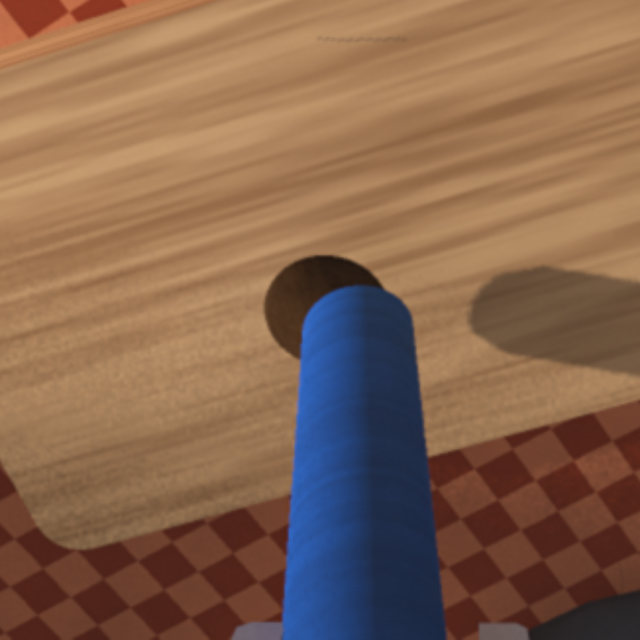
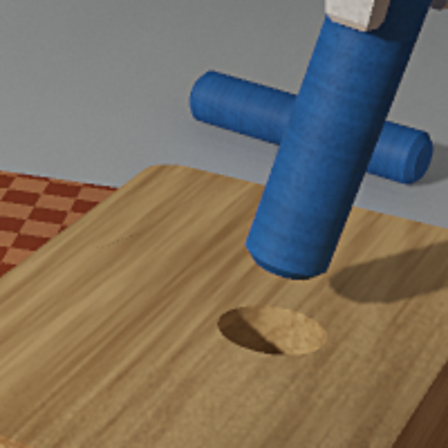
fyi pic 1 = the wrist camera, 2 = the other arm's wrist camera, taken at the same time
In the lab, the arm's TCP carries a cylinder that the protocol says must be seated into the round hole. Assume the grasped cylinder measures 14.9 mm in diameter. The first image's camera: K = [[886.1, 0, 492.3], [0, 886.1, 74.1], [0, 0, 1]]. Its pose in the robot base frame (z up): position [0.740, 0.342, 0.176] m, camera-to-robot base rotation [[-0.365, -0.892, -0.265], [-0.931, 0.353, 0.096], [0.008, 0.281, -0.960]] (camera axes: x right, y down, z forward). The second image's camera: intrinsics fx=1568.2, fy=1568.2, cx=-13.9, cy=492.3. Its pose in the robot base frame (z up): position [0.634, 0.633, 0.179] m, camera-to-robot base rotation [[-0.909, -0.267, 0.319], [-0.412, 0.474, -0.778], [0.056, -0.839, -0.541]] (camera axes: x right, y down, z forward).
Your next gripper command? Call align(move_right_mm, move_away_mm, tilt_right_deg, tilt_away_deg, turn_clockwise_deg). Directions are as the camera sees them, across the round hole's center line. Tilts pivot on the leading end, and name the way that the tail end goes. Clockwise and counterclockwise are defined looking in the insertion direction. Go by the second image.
align(0.0, -7.1, -10, -3, 0)
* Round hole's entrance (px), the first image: (327, 312)
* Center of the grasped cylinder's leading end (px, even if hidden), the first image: (358, 321)
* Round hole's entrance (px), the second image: (272, 329)
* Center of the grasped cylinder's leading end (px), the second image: (282, 265)
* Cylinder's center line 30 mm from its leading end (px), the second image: (344, 100)
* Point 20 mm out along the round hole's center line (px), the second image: (290, 221)
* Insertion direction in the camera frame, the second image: [-0.06, 0.84, 0.54]
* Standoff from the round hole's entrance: 9 mm
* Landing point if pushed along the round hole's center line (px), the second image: (274, 312)
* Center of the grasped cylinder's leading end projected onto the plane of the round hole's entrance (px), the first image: (366, 288)

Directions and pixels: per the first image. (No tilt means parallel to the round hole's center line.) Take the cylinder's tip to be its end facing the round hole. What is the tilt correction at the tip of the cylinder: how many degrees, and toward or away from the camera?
4° away from the camera

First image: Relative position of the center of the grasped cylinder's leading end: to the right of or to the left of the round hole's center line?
Right
